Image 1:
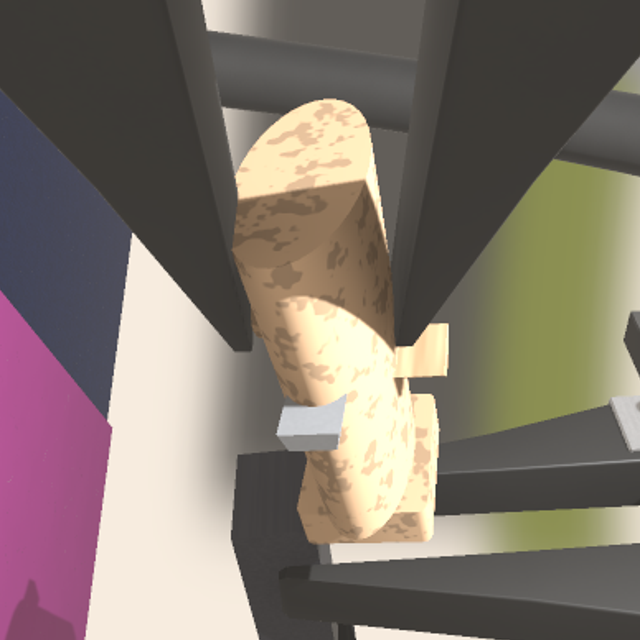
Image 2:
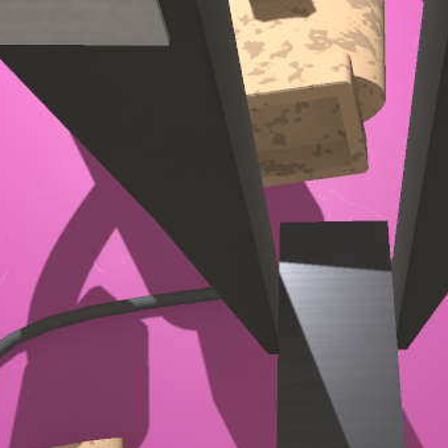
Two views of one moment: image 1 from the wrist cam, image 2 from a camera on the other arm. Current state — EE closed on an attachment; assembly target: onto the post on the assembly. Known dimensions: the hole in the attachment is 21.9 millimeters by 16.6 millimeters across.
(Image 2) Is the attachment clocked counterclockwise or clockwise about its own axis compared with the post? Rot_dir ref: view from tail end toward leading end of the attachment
clockwise

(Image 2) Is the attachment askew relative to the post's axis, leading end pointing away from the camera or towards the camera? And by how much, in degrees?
towards, 5.3°

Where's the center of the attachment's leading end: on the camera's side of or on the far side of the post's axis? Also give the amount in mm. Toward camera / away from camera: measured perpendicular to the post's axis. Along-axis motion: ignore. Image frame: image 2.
camera's side, 20.2 mm

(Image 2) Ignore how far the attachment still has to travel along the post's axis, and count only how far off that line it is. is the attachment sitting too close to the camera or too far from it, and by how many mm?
too close to the camera, 20.2 mm

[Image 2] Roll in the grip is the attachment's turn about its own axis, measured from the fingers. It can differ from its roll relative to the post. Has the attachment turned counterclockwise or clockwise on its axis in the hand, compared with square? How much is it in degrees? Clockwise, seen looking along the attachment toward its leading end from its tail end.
clockwise, 9.7°

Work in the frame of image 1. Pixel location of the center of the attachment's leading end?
[376, 481]

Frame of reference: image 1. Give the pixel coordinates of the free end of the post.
[274, 490]

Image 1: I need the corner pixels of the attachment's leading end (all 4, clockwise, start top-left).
[329, 428], [439, 424], [432, 542], [306, 545]

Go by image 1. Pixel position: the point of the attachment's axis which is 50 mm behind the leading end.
[324, 266]

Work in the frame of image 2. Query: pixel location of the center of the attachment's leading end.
[287, 140]

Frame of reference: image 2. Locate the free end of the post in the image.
[334, 244]

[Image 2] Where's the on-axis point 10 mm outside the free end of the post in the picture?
[333, 205]

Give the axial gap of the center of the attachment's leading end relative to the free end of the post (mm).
9.4 mm

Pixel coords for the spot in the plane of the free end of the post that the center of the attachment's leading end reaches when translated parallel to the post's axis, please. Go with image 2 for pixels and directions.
[287, 180]

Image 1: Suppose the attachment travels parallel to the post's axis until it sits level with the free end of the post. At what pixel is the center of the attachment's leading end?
[379, 512]
